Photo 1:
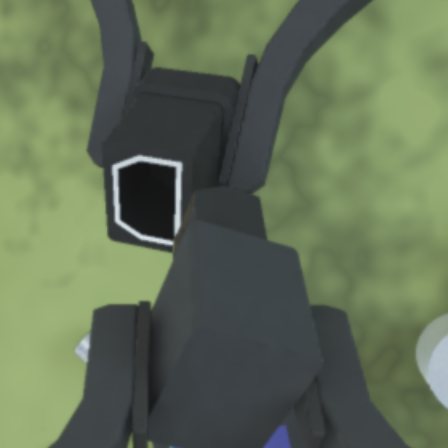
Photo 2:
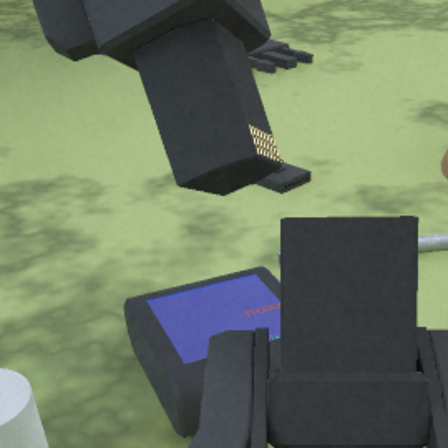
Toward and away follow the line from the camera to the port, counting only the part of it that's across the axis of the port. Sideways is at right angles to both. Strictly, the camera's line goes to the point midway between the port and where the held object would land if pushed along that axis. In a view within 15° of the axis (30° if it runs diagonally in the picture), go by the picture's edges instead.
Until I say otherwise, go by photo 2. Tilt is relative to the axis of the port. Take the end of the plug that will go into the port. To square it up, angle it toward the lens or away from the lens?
Toward the lens
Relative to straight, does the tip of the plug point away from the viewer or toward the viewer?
away
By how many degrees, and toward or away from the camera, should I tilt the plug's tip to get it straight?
2 degrees, toward the camera.
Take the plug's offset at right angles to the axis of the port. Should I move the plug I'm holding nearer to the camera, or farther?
I should move it farther.
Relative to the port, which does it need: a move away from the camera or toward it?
away
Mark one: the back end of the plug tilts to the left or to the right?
left
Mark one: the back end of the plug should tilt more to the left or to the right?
right
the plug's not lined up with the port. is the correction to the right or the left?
to the right
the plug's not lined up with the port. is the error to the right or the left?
to the left
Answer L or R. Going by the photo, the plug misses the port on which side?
L
